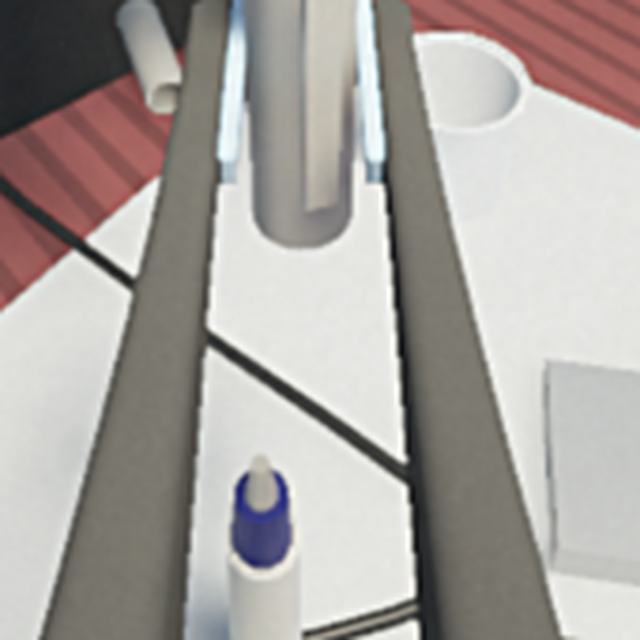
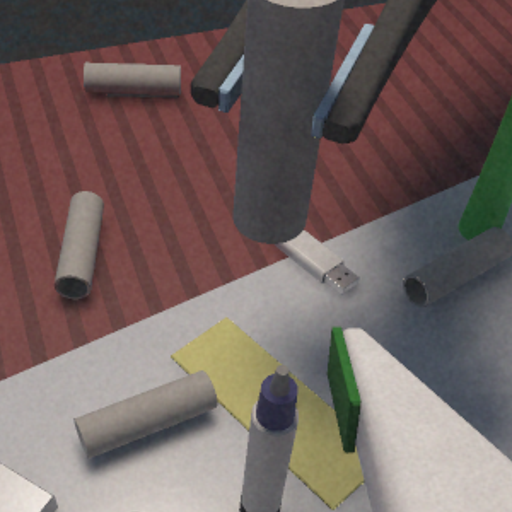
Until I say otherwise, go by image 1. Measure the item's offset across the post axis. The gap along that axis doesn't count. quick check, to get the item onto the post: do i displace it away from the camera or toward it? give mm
toward the camera, 4 mm

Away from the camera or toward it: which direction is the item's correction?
Toward the camera.

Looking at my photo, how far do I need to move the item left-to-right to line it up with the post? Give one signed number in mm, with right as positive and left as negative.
-8 mm
